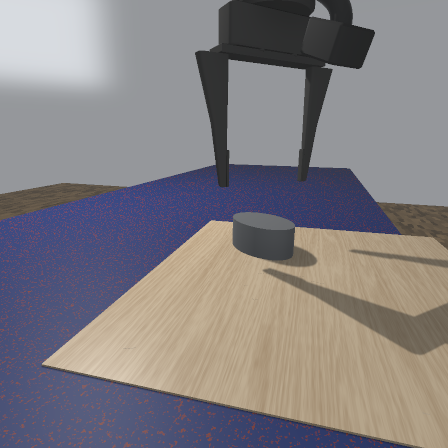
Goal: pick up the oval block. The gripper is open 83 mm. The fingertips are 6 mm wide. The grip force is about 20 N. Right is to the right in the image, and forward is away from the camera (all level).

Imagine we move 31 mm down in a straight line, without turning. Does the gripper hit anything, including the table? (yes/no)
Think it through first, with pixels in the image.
Path of the gripper's tip: (265, 183) to (263, 215)
Height above the table: 65 mm to 34 mm
Nothing is in the way.
Answer: no
